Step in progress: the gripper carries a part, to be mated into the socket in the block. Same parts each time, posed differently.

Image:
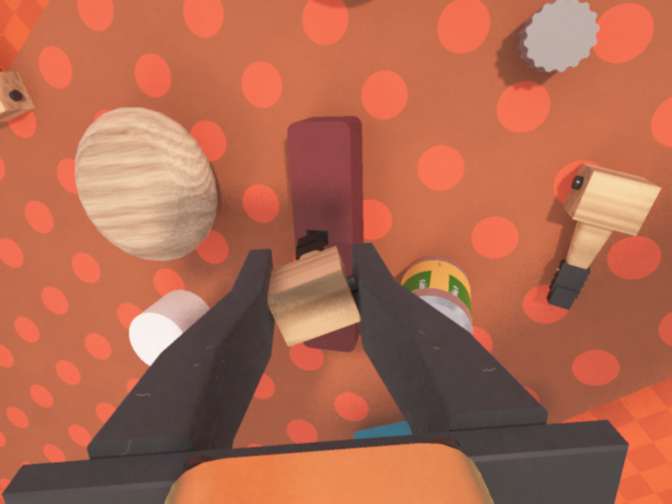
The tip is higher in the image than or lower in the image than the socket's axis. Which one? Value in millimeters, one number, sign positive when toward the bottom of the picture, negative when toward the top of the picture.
-3
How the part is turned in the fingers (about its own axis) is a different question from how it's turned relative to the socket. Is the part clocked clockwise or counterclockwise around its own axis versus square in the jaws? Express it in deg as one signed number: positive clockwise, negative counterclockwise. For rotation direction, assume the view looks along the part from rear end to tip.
-18
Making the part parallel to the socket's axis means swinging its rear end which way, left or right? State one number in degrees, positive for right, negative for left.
-18
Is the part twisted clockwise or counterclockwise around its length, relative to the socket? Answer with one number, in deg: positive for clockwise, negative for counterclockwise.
-18
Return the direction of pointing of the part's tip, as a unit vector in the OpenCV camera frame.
[-0.06, -0.35, 0.93]

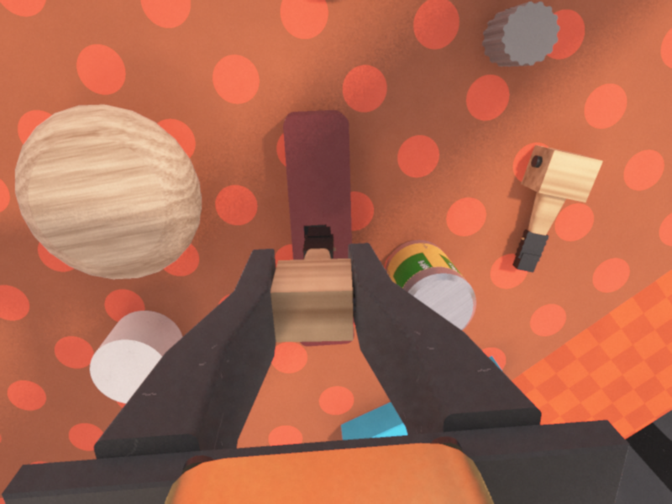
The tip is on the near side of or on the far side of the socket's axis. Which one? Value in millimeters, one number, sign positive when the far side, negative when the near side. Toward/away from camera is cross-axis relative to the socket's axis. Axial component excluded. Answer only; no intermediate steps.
-3
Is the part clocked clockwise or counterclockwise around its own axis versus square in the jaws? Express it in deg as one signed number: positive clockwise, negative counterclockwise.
0
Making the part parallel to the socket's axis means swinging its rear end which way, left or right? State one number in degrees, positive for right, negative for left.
5
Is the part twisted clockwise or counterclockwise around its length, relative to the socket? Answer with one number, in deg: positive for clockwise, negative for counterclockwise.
0
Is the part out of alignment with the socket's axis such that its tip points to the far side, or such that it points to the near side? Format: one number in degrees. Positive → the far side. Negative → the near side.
-6
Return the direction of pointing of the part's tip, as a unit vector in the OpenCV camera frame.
[0.02, -0.45, 0.90]

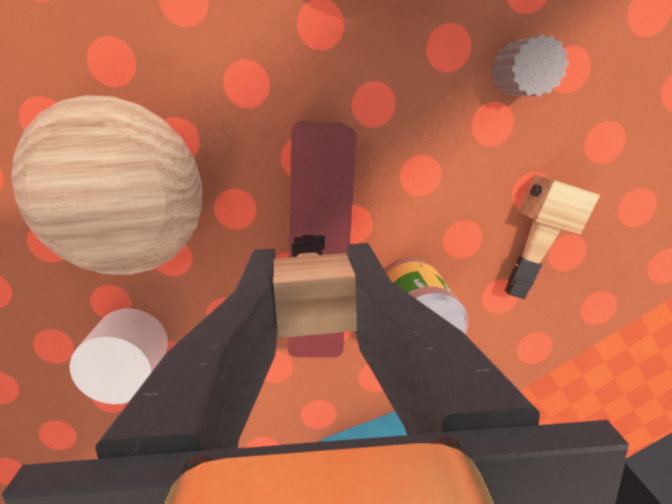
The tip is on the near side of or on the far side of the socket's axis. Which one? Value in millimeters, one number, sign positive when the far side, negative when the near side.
-3
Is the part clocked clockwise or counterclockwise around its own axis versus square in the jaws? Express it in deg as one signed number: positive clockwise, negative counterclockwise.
0
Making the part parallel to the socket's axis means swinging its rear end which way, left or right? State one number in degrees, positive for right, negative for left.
-2
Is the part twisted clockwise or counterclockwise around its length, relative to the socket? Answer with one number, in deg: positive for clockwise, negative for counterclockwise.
-5
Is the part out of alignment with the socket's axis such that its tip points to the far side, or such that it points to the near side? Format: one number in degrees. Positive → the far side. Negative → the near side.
0
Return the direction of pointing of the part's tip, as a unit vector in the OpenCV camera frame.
[-0.11, -0.33, 0.94]

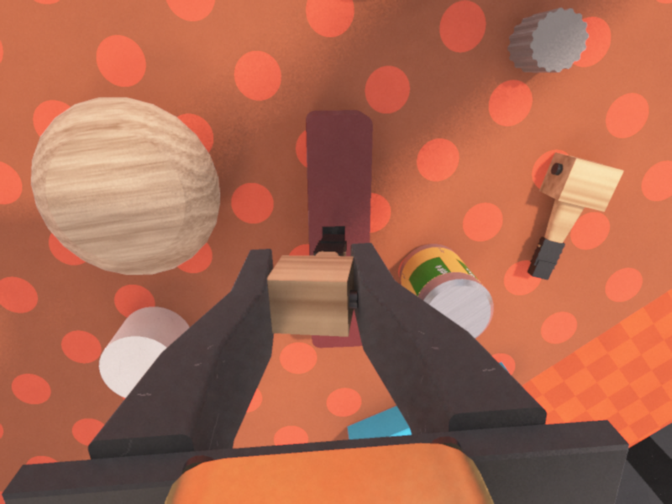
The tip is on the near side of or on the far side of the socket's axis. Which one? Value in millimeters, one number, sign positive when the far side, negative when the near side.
0
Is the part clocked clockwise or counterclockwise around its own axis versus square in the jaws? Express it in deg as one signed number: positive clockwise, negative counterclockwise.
0
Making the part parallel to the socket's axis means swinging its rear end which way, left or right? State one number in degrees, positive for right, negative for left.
11
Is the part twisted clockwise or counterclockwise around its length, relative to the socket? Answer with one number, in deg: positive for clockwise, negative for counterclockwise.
-2
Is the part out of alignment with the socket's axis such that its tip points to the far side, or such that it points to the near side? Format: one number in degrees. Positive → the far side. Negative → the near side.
3
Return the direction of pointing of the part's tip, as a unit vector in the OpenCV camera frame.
[0.14, -0.35, 0.93]

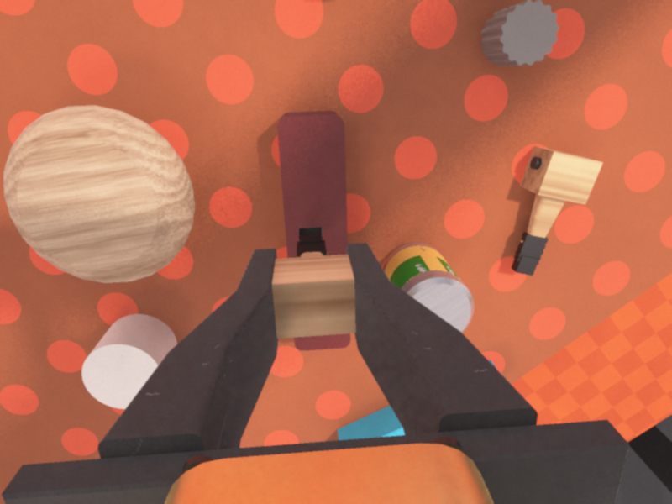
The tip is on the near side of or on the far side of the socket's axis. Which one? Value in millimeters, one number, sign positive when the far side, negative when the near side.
0
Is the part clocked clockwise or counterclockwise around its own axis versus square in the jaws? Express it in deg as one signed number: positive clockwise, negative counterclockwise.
0
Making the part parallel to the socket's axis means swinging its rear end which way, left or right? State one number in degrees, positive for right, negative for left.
0
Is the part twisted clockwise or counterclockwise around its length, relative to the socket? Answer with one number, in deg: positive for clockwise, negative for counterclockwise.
0
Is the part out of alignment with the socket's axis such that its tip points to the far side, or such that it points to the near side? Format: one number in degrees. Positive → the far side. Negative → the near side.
0
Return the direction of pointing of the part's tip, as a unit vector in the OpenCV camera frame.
[-0.06, -0.35, 0.93]

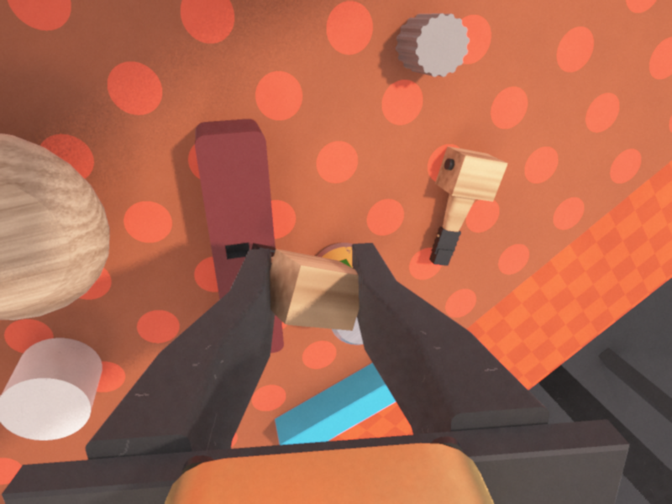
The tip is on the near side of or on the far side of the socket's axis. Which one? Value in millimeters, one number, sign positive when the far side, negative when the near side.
-2
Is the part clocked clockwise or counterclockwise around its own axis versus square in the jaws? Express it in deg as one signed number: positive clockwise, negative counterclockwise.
20
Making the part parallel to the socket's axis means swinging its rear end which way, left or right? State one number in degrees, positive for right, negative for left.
-14
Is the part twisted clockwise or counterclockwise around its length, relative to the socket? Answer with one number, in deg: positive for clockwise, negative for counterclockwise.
23
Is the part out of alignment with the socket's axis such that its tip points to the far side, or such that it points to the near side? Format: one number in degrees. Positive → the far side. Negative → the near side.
9
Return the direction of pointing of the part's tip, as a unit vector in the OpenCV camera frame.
[-0.46, -0.23, 0.85]

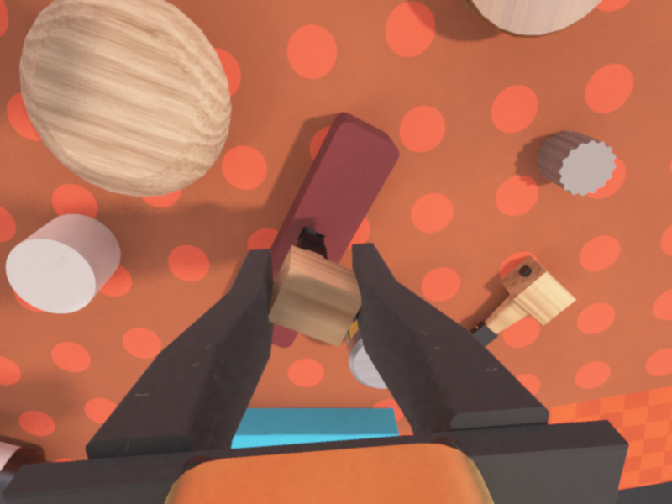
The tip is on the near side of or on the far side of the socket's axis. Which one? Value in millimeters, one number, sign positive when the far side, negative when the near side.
0
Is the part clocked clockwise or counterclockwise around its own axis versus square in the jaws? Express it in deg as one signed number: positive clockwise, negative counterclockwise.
27
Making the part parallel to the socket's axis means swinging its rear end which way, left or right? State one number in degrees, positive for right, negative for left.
-1
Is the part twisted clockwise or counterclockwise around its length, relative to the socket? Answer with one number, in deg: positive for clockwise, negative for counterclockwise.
-2
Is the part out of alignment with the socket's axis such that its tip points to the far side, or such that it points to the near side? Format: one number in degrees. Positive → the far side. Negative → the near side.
5
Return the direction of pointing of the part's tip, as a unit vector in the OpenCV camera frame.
[-0.06, -0.35, 0.93]

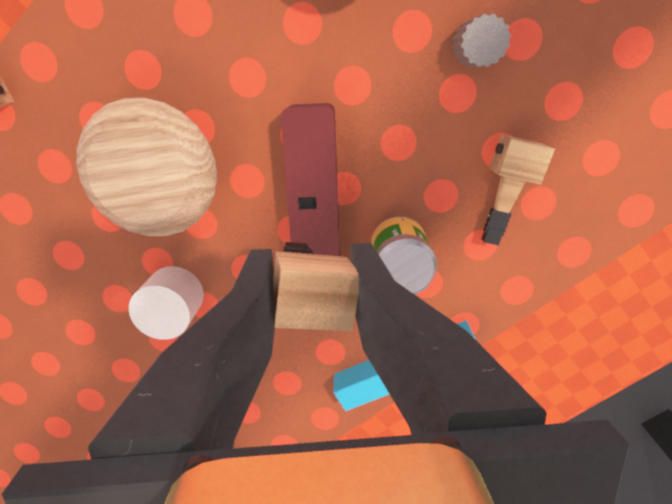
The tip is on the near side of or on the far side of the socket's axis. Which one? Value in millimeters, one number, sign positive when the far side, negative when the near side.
3
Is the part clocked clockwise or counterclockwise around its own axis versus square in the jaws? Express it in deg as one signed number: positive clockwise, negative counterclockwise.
10
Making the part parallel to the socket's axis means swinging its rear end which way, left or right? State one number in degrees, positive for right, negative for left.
-10
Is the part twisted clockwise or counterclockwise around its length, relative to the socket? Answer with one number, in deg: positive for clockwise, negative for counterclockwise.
10
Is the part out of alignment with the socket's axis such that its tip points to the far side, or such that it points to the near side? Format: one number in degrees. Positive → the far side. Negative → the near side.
10
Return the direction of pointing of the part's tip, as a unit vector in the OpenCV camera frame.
[-0.18, -0.25, 0.95]
